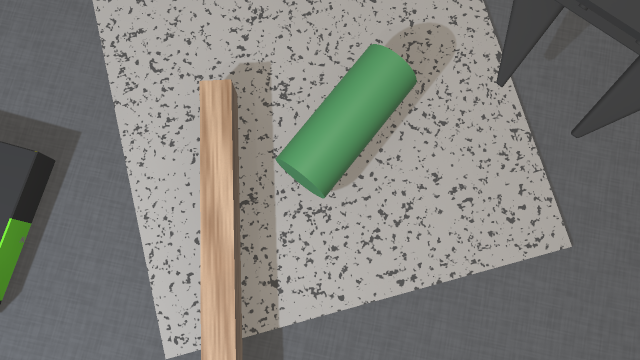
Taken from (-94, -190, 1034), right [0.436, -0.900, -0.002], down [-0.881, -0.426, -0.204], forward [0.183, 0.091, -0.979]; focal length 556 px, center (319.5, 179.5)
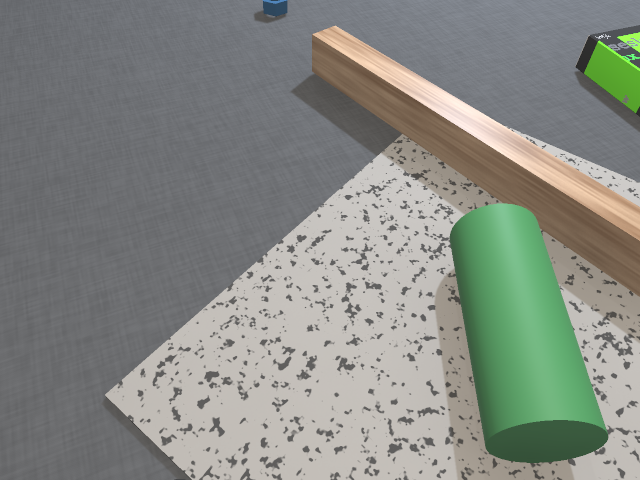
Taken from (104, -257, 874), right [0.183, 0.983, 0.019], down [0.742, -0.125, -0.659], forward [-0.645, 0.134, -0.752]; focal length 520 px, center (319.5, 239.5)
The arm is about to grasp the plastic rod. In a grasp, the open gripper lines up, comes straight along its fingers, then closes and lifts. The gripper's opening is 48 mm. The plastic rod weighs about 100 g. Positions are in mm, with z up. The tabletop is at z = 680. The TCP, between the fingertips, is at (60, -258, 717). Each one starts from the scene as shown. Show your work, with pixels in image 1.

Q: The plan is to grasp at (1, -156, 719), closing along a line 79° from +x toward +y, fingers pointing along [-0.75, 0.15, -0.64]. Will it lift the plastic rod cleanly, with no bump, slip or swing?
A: Open fingertips: (307, 99) and (372, 146)
Their height above the table: 39 mm
Way in: clear.
The fingers overlap it by 4 mm from their tips.
They meet a corner or a slope.
That's too steep for friction to hold.
Answer: No.

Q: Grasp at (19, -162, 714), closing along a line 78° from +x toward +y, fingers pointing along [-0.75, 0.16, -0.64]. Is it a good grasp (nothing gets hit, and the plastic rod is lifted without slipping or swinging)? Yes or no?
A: Open fingertips: (329, 80) and (392, 126)
Their height above the table: 34 mm
Way in: clear.
The fingers overlap it by 12 mm from their tips.
They meet a corner or a slope.
That's too steep for friction to hold.
Answer: No

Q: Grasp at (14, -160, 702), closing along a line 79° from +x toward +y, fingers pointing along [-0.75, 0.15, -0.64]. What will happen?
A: Open fingertips: (322, 92) and (384, 136)
Their height above the table: 22 mm
Way in: clear.
The fingers overlap it by 31 mm from their tips.
Width at the pads: 38 mm
Once gripped, the pads press on it about 5° from head-on.
Weight: about 100 g
Center of mass: (347, 121)
The pads can hold that.
Answer: It's held firmly, and lifts cleanly.
